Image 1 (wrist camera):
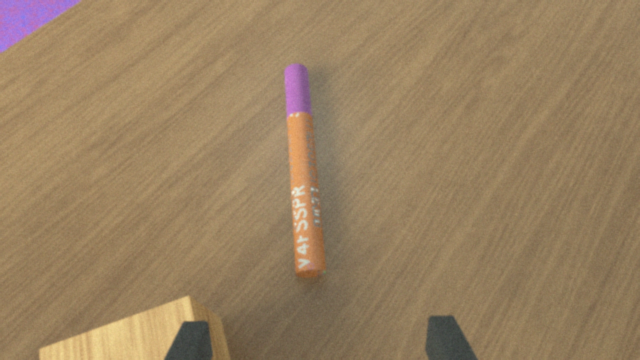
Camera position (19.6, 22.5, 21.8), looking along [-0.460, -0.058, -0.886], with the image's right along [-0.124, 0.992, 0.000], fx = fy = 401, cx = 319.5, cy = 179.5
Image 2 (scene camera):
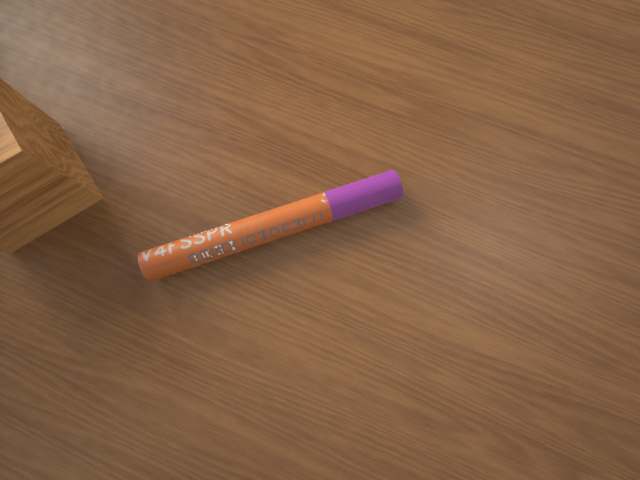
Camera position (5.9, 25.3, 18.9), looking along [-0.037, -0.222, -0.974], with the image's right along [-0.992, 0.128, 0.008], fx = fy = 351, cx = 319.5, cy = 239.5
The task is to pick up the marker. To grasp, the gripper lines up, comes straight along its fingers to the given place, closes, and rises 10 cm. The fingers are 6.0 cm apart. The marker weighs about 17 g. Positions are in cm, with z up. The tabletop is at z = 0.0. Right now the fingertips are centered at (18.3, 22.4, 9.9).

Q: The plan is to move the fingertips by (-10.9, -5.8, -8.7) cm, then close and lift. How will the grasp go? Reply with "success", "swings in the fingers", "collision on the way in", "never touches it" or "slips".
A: collision on the way in

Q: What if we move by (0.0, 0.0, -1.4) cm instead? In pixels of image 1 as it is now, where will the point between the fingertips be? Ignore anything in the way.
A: (320, 341)

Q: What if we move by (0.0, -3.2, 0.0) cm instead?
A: (206, 321)

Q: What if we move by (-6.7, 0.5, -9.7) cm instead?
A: (343, 233)

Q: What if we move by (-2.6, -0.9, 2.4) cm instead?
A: (296, 214)

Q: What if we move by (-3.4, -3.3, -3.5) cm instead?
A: (247, 246)
